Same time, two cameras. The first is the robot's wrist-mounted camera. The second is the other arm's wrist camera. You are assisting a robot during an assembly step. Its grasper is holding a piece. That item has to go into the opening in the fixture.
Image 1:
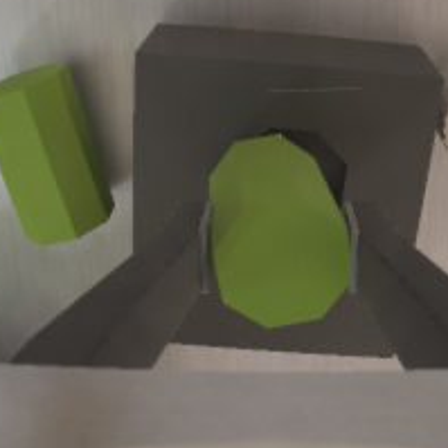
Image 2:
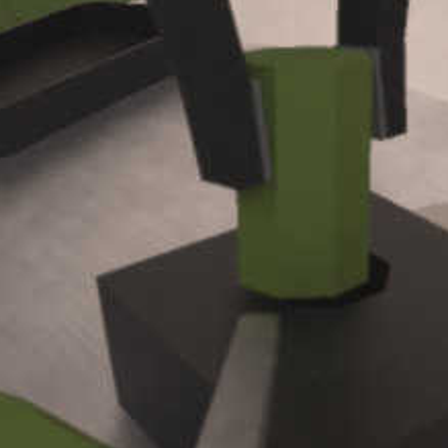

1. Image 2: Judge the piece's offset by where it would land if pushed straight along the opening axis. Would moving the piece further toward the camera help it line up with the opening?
No

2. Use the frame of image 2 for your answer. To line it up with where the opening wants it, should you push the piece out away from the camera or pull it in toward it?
Push out

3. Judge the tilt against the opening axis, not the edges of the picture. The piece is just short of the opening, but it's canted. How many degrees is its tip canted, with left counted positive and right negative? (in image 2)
+2°

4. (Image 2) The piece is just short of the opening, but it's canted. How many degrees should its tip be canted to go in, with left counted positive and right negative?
-2°

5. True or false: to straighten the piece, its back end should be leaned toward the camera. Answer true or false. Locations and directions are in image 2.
true

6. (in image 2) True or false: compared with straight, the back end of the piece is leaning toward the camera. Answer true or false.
false

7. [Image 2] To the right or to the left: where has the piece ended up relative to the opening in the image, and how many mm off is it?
To the left, 4.4 mm
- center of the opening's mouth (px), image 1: (288, 182)
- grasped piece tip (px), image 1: (265, 187)
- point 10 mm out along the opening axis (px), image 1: (289, 198)
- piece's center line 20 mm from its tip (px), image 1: (272, 216)
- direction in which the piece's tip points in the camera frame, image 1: [-0.11, -0.36, 0.93]
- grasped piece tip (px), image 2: (302, 272)
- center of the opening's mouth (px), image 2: (322, 273)
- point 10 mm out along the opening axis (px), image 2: (321, 233)
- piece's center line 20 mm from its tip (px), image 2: (301, 183)
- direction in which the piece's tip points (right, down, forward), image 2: [-0.02, 0.91, 0.42]
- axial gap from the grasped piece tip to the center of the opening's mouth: 2.7 mm
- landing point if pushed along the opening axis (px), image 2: (302, 283)
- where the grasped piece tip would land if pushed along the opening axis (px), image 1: (265, 183)
